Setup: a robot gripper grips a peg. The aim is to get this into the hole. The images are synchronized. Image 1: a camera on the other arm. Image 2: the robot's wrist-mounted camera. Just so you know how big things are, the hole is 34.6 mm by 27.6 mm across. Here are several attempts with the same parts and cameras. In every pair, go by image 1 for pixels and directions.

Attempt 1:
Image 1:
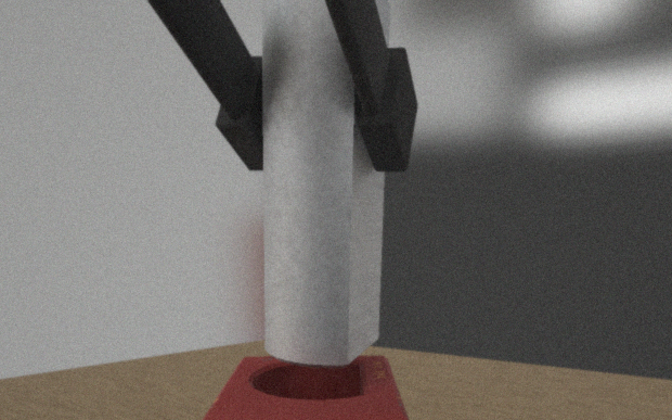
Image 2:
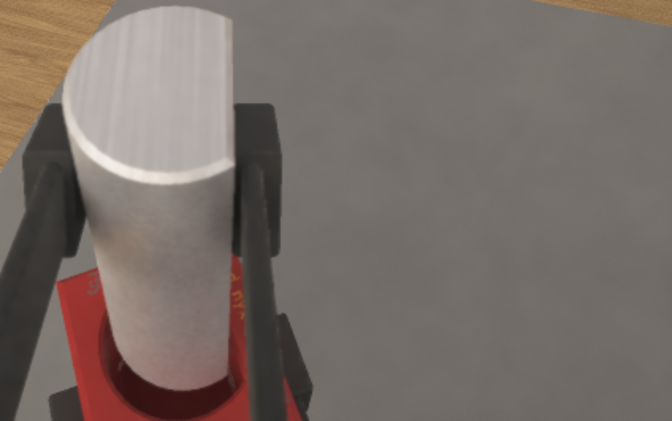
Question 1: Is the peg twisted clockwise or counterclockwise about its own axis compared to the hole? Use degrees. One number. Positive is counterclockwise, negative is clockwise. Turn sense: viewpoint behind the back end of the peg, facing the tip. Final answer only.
-19
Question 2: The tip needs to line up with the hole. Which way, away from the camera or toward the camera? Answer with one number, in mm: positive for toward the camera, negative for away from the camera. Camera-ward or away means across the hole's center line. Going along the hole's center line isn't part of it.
1
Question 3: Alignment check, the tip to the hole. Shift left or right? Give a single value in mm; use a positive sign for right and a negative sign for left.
-2
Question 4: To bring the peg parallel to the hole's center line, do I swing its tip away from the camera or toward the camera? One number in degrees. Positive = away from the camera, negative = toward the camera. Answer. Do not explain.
-1
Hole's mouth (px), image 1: (321, 376)

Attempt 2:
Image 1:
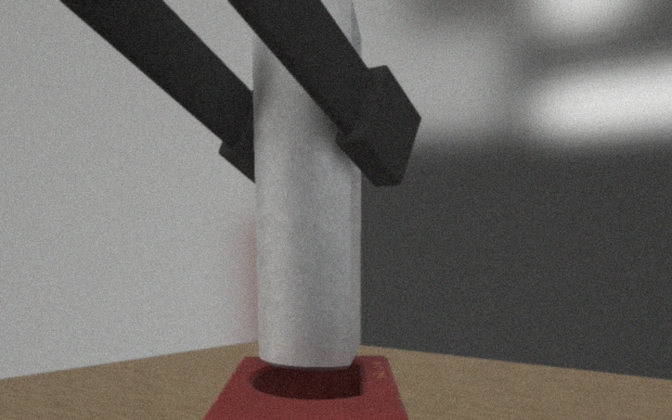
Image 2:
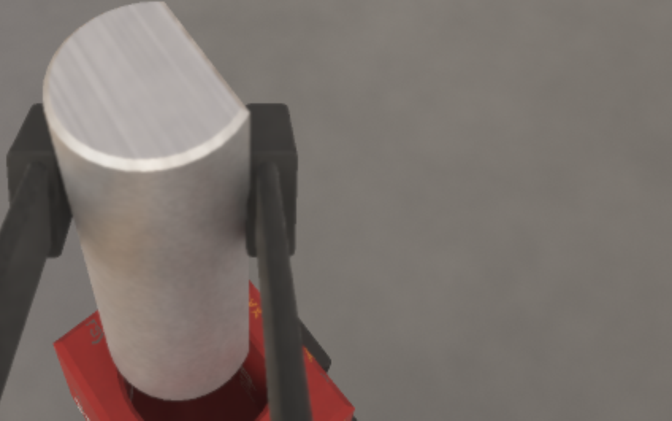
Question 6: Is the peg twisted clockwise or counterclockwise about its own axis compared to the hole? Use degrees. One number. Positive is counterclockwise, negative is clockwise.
-7
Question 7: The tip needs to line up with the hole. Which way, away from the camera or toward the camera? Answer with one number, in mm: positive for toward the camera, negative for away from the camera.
7
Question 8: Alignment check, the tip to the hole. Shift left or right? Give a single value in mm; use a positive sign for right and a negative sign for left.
0
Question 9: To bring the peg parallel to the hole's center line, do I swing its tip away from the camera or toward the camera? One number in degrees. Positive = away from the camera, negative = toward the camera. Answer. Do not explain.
3
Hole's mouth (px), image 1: (321, 376)

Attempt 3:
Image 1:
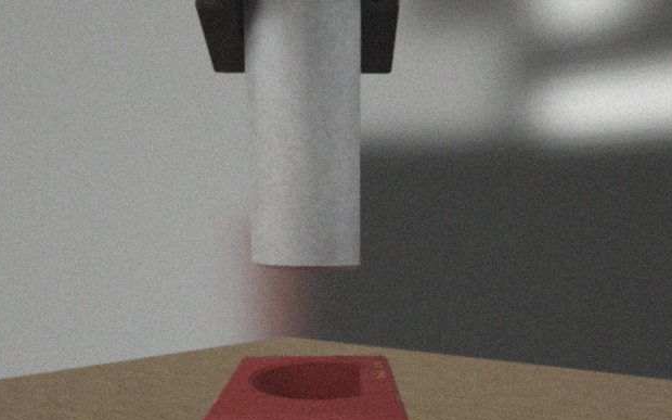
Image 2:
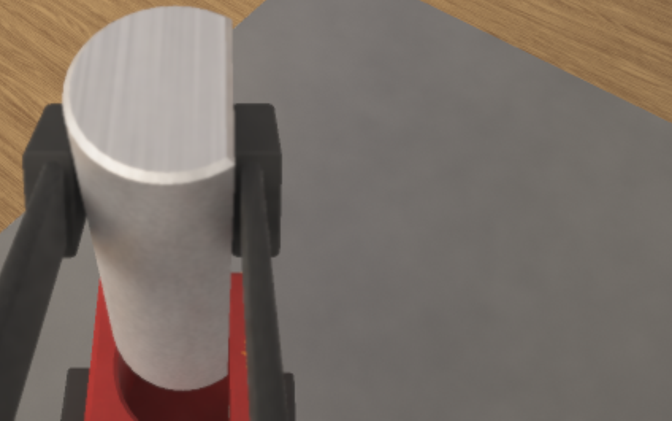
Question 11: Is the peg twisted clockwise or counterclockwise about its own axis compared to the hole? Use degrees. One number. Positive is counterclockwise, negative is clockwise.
0
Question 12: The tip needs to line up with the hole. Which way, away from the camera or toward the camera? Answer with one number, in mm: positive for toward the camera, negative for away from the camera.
0
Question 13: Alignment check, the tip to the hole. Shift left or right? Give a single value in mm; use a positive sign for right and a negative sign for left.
0
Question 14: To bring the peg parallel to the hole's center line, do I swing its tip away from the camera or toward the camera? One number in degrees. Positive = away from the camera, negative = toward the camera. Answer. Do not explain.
0
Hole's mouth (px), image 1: (321, 376)
